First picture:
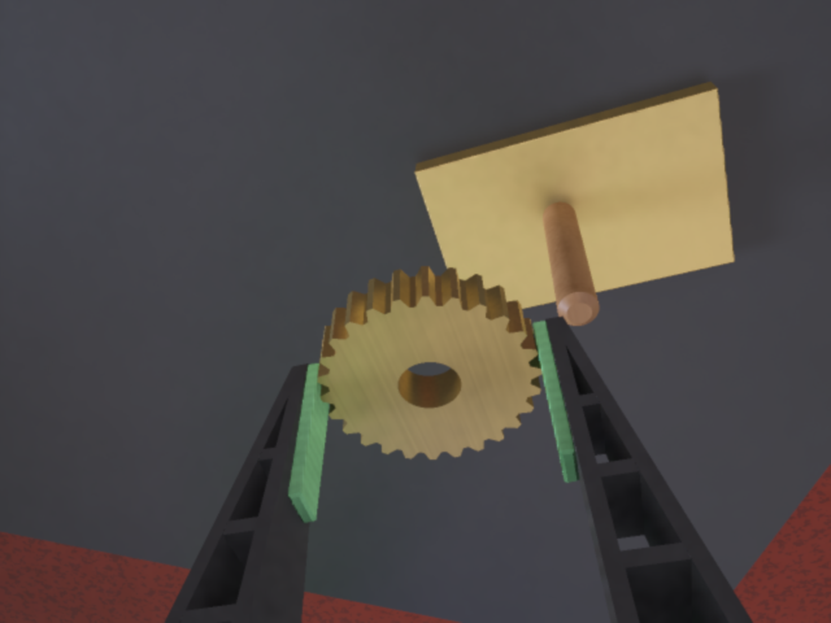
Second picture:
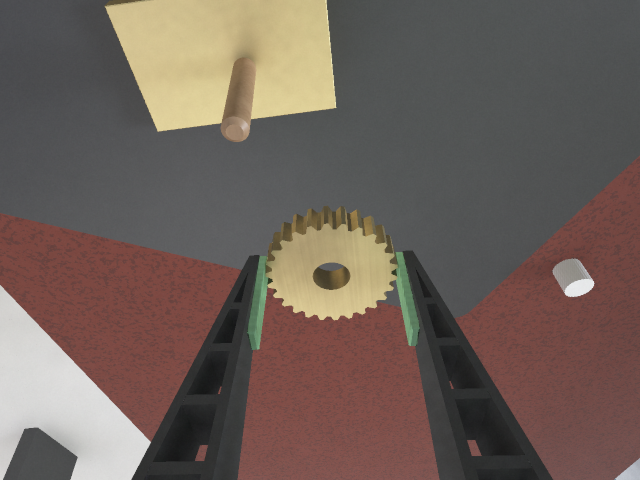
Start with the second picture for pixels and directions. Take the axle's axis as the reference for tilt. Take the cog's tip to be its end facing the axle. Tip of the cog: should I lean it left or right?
Left.
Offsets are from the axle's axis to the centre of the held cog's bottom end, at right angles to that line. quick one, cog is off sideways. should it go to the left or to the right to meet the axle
to the left
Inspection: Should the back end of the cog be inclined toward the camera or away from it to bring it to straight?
The back end should be inclined 5.3° away from the camera.
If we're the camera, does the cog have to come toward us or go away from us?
toward us
